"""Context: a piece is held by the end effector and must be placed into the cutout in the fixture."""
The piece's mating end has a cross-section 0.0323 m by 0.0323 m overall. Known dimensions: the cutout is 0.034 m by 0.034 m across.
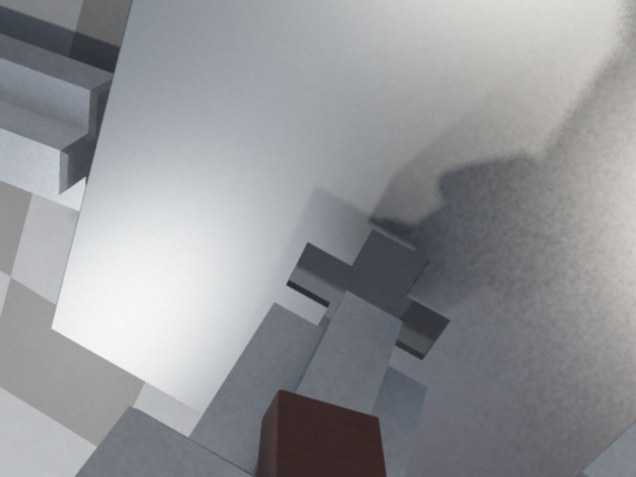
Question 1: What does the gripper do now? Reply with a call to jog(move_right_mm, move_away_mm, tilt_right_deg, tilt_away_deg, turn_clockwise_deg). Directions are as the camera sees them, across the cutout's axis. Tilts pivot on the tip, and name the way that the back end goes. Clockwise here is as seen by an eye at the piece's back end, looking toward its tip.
jog(0.1, -0.1, 0, 0, 0)
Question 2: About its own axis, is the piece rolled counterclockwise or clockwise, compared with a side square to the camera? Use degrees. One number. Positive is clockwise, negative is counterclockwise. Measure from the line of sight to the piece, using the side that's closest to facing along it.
6
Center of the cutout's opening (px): [365, 302]
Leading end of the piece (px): [340, 359]
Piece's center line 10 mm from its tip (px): [324, 394]
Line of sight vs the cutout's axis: 37 deg
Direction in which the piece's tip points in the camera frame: [0.31, -0.47, 0.83]
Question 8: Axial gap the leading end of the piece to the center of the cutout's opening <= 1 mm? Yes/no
No
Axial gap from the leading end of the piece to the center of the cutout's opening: 19.7 mm
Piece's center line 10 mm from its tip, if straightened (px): [325, 394]
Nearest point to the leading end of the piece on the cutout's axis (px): [341, 359]
